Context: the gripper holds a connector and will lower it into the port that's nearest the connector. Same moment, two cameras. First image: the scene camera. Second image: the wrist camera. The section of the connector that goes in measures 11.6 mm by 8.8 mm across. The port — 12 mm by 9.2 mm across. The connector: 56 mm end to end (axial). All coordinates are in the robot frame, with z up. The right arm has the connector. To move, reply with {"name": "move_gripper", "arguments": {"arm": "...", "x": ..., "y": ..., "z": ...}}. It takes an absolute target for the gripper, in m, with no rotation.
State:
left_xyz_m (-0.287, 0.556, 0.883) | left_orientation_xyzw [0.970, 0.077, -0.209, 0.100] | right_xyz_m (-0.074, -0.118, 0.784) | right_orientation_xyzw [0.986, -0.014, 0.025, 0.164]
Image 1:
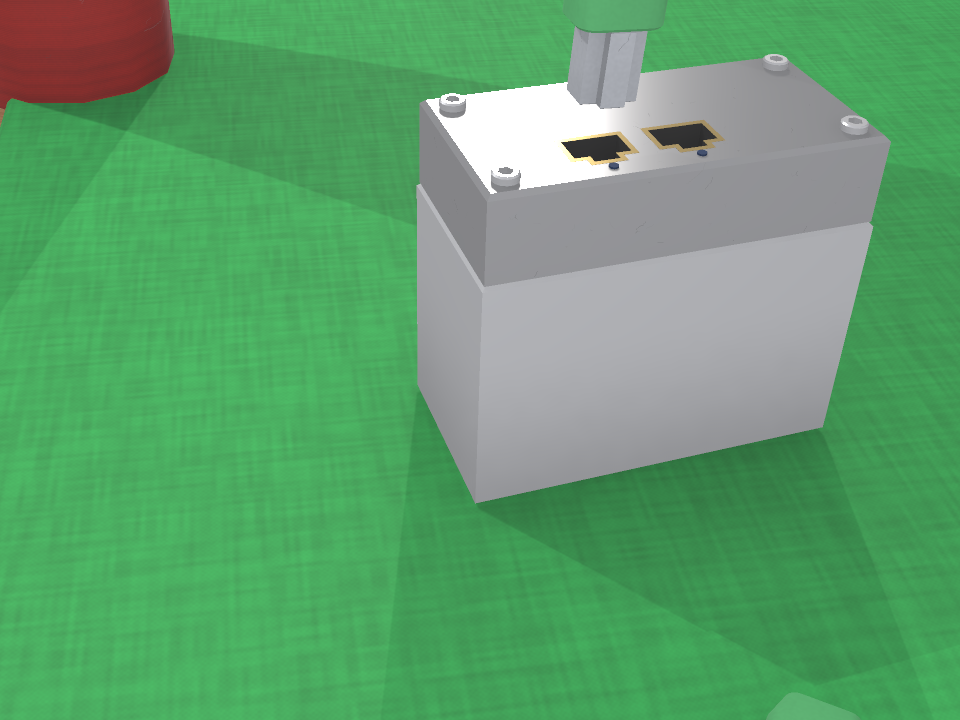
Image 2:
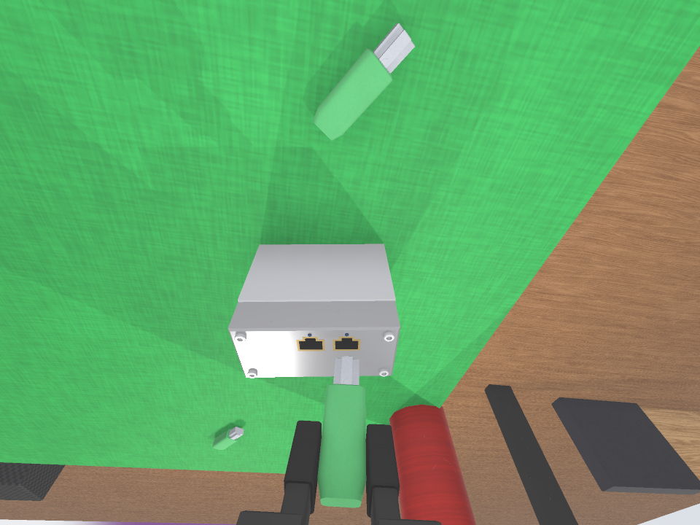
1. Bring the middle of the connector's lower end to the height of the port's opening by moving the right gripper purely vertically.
{"name": "move_gripper", "arguments": {"arm": "right", "x": -0.074, "y": -0.118, "z": 0.773}}
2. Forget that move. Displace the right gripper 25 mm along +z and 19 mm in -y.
{"name": "move_gripper", "arguments": {"arm": "right", "x": -0.074, "y": -0.137, "z": 0.809}}
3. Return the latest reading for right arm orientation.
[0.986, -0.014, 0.025, 0.164]
